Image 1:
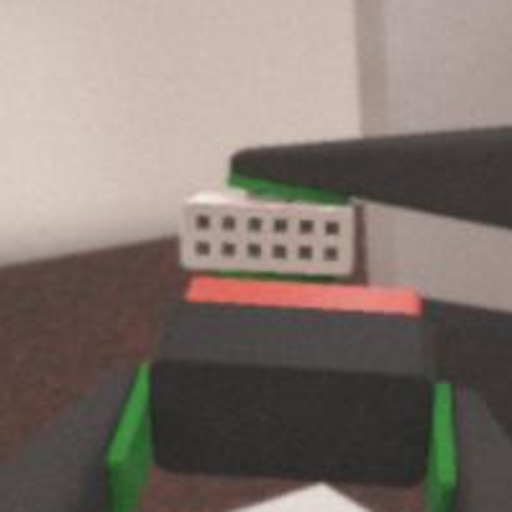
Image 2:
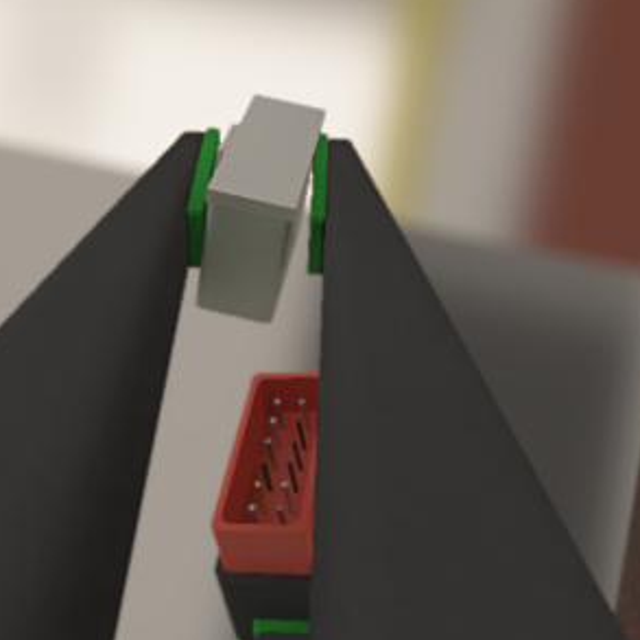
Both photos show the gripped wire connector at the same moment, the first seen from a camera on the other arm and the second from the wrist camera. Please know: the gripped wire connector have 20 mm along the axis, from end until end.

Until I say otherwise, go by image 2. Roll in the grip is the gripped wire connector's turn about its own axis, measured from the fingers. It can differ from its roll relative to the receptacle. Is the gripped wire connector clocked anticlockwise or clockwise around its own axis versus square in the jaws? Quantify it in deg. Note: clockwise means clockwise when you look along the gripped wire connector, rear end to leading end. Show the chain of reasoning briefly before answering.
Across its leading end, its midline runs from [217, 250] to [288, 267]
Square in the fingers, that would run from [216, 253] to [289, 264]
So it's rolled about 7° clockwise
=> Clockwise, 7 degrees
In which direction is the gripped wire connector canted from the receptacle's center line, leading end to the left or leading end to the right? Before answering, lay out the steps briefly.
Leading end at [253, 258]
10 mm back along its center line: [262, 202]
If it were straight, that would be at [239, 202]
The difference has a component of 22.8 px to the right
At about 6.96 px/mm, that's 22.8 / 6.96 = 3.3 mm
Its rear end leans asin(3.3 / 10) = 19° that way, so its leading end points to the left
=> Left
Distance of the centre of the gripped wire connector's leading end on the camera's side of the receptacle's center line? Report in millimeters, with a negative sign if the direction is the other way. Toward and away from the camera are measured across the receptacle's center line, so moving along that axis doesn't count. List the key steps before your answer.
Image 2: leading end at [253, 258], receptacle at [276, 444]
Image 1: leading end at [267, 238], receptacle at [305, 328]
Let g be the gap along the axis, d the offset away from image 2's camera, and s the offset to the right in image 2
s ≈ 3.3 mm
In image 2 it looks 26.0 mm out along the axis: 0.71 g + 0.71 d - 0.01 s = 26.0
In image 1 it looks -8.3 mm across the axis (right is positive): -0.97 d - 0.25 s = -8.3
Solving: g = 29.0 mm, d = 7.7 mm
=> -7.7
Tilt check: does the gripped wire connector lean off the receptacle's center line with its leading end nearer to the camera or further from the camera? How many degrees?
Further, 4 degrees
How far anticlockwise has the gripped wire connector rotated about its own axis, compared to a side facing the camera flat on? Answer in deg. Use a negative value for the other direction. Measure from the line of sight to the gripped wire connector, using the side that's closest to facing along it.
-6
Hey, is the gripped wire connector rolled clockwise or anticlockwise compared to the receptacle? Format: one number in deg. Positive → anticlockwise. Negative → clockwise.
0
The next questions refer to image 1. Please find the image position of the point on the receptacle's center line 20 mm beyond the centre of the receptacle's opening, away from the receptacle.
[314, 264]
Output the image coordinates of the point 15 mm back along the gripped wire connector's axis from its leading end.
[270, 229]
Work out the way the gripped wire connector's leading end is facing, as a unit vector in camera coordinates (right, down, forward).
[0.02, 0.24, -0.97]
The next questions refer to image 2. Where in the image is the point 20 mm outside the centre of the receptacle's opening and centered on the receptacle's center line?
[251, 345]
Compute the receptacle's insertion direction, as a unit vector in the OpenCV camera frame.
[0.18, 0.88, 0.45]
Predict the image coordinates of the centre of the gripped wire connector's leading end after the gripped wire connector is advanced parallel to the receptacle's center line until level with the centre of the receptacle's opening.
[288, 404]
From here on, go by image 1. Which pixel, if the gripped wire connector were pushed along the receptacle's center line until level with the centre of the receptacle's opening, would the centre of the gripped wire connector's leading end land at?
[245, 327]
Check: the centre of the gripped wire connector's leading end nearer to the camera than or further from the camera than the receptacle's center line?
Further
